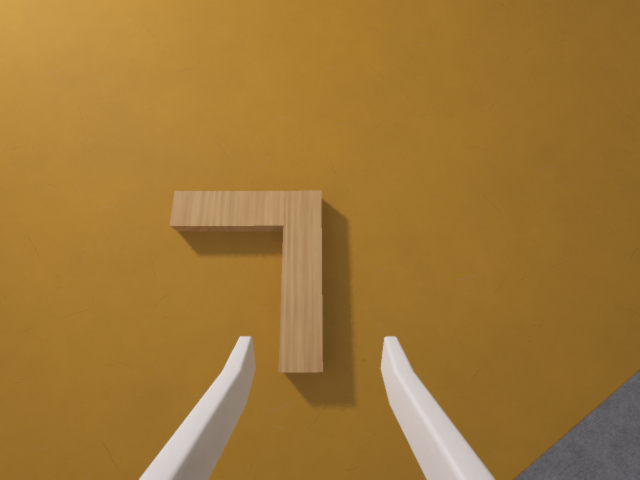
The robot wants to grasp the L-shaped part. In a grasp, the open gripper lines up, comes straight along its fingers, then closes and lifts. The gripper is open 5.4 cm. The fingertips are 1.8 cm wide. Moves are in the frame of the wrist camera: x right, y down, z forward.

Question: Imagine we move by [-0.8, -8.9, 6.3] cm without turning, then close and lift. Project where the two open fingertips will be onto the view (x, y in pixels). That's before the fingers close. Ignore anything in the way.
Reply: [264, 175] and [349, 175]

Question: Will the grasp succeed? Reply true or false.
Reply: false
